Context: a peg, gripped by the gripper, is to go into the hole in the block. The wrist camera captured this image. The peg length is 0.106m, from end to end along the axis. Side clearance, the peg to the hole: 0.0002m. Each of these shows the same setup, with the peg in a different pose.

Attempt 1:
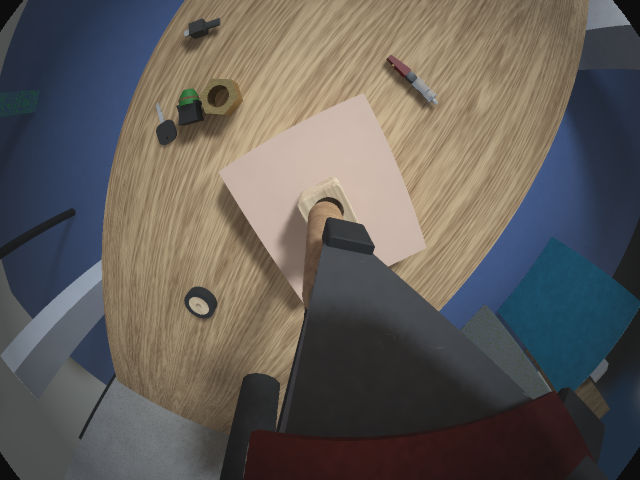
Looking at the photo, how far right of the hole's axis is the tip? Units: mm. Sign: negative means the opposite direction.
-3.3
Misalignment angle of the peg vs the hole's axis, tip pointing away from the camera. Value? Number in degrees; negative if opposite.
+3
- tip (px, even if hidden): [324, 217]

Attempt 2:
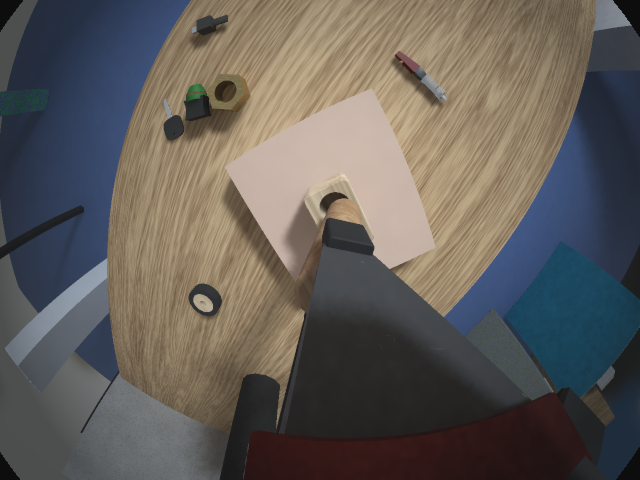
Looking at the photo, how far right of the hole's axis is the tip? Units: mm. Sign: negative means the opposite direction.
+5.8
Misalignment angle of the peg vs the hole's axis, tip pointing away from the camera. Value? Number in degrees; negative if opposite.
+2
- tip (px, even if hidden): [344, 214]

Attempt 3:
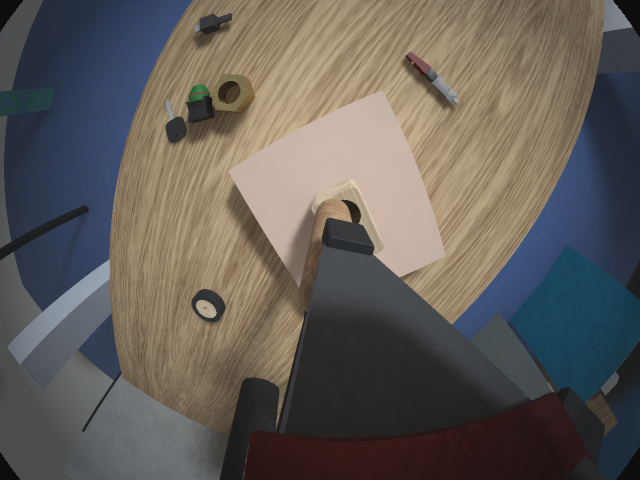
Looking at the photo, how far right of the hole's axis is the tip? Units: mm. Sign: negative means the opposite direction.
-8.4
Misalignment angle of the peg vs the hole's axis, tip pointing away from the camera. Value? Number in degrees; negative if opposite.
+1
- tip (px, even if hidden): [332, 214]

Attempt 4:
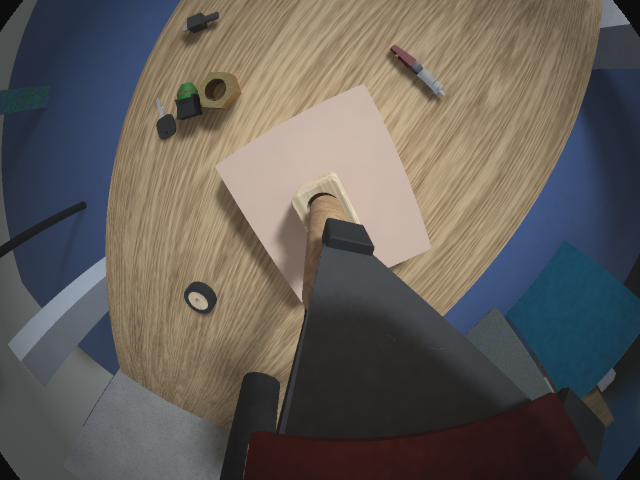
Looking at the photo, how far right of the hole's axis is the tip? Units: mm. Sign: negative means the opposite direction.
+2.1
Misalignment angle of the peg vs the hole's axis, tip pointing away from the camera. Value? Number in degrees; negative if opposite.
+1
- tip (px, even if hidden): [326, 211]

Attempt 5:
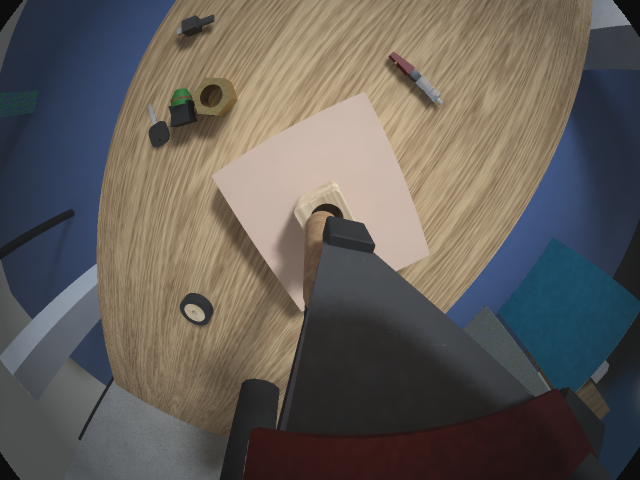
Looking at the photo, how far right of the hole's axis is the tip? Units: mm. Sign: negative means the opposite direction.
-4.4
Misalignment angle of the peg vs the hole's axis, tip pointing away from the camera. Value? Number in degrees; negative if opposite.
+7
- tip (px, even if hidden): [321, 226]

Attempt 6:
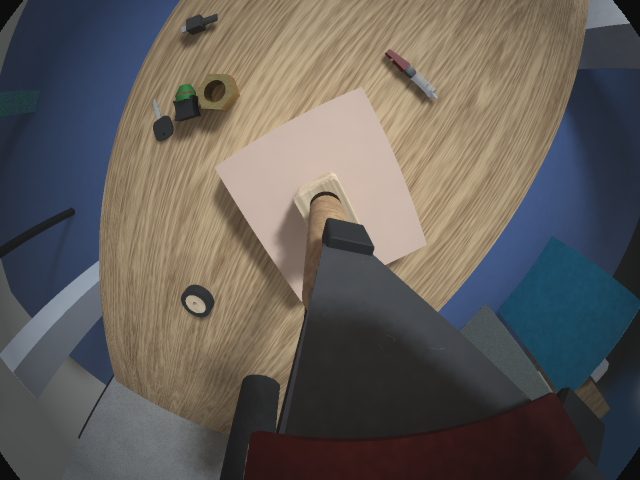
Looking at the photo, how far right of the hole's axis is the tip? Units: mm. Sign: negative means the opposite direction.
0.0
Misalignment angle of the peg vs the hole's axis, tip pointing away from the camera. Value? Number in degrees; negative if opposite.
0
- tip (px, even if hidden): [326, 211]

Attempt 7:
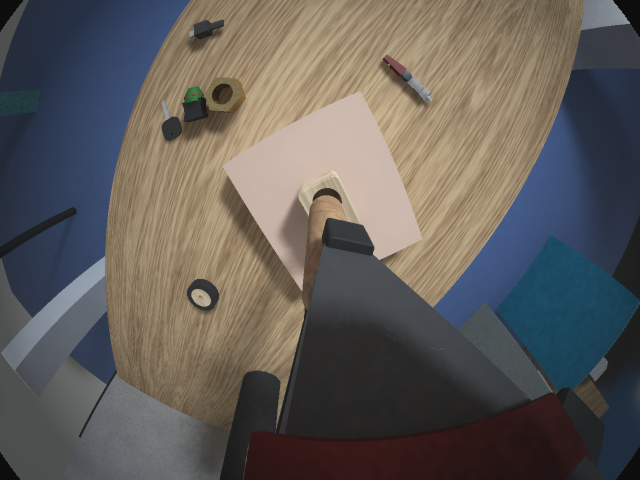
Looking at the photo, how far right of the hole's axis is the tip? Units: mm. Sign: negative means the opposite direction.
-1.9
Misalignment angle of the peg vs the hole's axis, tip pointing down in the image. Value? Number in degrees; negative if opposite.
0
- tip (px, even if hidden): [326, 211]

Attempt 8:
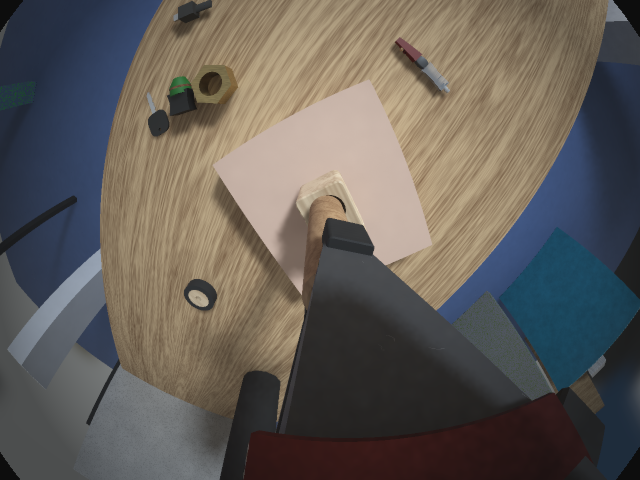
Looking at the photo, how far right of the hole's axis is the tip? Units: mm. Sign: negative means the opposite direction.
-2.2
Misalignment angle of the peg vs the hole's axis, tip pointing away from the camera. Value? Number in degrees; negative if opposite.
+5
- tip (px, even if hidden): [326, 211]
